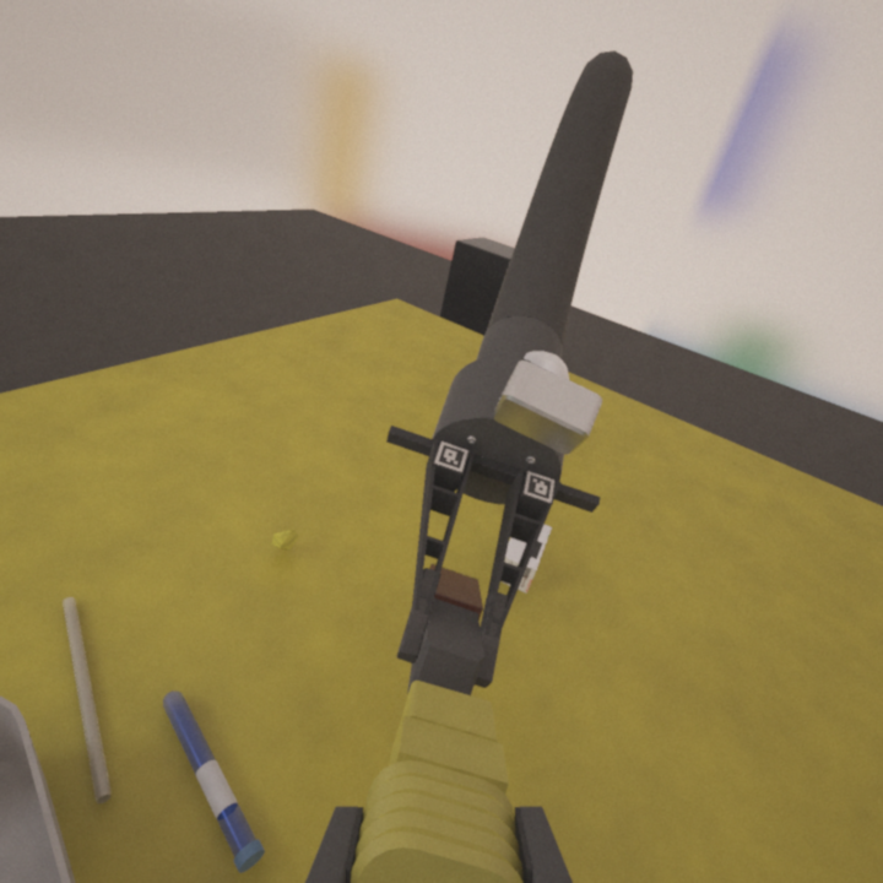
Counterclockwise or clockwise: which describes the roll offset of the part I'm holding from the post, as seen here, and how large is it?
Counterclockwise, 3°.

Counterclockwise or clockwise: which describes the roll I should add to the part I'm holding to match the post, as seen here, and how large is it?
Clockwise, 3°.

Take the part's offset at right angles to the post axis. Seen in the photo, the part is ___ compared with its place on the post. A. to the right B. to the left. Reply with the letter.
B

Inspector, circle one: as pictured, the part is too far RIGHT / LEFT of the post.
Left

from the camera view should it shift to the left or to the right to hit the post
to the right

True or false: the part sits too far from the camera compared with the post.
True

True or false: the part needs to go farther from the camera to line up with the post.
False

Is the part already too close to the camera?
No

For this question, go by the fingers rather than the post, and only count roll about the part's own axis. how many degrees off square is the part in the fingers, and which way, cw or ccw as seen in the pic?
16° cw

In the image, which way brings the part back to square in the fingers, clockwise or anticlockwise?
anticlockwise
